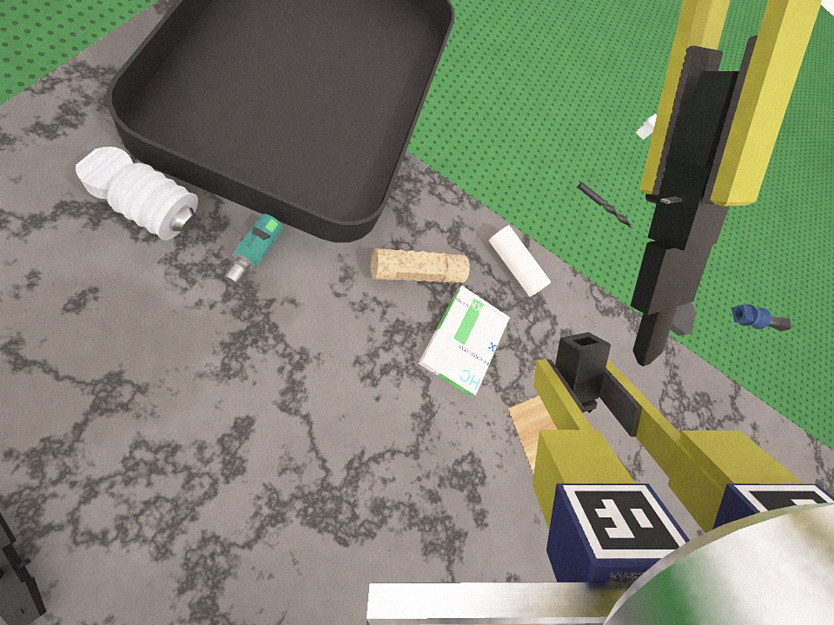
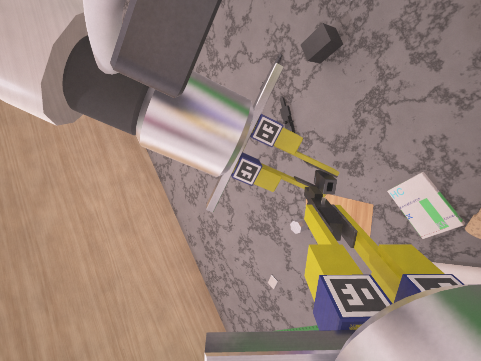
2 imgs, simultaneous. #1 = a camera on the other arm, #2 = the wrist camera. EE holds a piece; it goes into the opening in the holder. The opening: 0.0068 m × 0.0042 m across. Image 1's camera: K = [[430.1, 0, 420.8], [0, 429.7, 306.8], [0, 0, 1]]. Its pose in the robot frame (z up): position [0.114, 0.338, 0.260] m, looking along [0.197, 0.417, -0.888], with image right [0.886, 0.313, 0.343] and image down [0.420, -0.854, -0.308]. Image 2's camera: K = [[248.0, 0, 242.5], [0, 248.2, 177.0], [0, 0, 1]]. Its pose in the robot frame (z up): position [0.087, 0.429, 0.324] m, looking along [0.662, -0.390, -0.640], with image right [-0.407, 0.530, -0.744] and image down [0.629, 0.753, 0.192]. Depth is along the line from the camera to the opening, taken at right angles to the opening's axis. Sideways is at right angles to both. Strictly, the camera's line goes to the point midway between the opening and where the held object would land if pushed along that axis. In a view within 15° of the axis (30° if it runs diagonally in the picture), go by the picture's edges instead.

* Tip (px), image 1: (643, 363)
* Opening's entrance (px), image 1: (585, 340)
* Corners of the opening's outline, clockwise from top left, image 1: (571, 339), (588, 335), (599, 341), (582, 345)
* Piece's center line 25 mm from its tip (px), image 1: (670, 274)
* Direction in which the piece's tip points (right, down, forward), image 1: [0.00, 0.88, 0.48]
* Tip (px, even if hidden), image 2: (306, 189)
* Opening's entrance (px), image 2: (330, 187)
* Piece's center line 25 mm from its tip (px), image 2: (314, 201)
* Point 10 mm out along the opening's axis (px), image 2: (335, 192)
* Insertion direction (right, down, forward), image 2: [-0.04, -0.34, 0.94]
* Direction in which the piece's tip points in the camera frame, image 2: [0.04, -0.25, 0.97]
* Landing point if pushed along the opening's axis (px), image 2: (305, 188)
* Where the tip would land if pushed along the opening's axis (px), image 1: (642, 369)

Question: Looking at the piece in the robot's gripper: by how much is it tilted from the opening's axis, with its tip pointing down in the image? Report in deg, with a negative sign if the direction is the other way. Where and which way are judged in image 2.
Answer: 5

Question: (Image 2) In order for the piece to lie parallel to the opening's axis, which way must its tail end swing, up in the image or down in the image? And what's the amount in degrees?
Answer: 5 degrees down

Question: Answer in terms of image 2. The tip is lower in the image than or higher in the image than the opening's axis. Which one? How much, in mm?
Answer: 1.0 mm lower

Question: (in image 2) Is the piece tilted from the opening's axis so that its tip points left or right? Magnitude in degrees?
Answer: 5 degrees right
